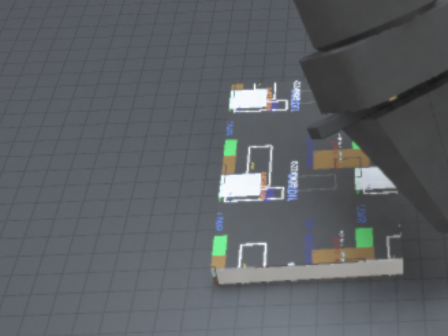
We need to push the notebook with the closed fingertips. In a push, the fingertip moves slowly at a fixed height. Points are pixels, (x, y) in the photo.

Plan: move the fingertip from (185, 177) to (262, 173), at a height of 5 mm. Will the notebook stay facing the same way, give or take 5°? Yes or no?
Yes

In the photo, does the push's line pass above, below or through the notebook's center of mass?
Through it

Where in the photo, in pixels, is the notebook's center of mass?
(309, 170)

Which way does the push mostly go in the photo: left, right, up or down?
right
